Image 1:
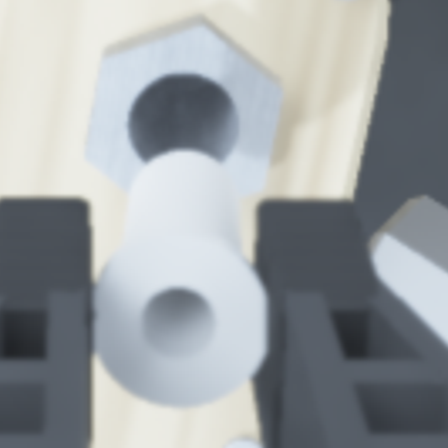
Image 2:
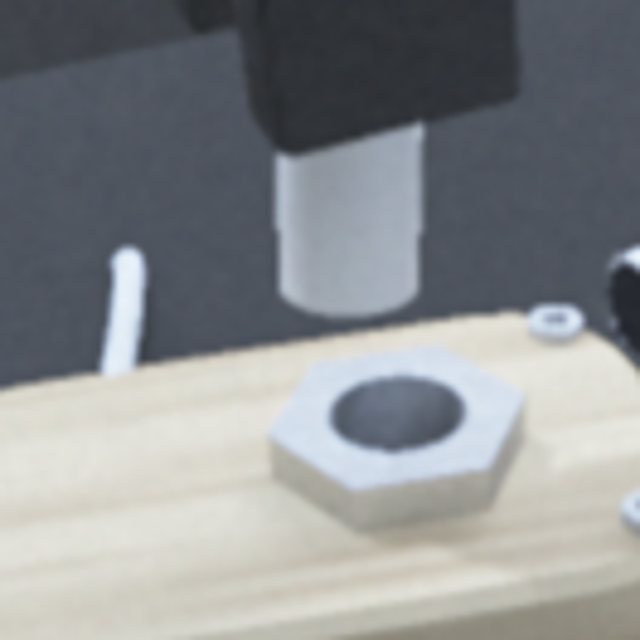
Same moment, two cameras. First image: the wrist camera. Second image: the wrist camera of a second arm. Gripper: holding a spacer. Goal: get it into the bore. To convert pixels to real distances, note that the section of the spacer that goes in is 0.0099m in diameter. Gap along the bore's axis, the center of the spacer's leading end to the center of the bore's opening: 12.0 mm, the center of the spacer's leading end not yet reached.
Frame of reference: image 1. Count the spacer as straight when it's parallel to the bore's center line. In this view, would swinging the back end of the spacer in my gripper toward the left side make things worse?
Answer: Yes

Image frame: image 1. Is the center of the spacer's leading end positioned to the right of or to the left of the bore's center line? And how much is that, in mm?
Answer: 0 mm

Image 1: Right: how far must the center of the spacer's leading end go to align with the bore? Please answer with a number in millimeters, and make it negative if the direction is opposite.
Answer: 0

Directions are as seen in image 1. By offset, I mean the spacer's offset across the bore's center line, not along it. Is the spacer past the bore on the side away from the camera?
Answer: Yes

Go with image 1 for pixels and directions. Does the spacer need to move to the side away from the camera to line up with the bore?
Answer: No

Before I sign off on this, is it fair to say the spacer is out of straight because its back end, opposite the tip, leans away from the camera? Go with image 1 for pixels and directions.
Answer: No

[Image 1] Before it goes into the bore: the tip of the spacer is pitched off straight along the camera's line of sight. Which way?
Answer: Away from the lens

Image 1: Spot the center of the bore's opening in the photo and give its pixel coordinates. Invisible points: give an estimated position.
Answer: [183, 125]

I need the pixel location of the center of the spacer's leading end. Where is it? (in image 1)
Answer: [184, 205]

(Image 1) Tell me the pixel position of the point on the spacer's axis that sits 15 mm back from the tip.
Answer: [181, 263]

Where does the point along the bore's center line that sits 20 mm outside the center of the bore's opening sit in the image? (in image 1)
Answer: [188, 207]

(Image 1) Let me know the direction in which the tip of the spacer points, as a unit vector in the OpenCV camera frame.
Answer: [0.06, -0.12, 0.99]

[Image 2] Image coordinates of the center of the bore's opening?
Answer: [397, 412]

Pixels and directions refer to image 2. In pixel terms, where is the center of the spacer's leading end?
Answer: [348, 284]

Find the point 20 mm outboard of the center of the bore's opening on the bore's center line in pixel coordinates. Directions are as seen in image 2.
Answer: [384, 177]

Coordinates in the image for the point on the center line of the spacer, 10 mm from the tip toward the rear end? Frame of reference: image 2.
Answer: [349, 156]

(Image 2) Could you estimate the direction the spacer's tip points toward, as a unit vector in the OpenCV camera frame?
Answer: [-0.07, 0.83, 0.56]

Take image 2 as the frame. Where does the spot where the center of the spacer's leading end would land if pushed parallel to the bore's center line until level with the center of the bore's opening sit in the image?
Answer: [358, 421]

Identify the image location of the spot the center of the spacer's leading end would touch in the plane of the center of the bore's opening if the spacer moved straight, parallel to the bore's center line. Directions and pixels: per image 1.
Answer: [181, 156]

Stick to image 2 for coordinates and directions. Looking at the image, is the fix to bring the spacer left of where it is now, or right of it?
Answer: The fix is to bring it right.
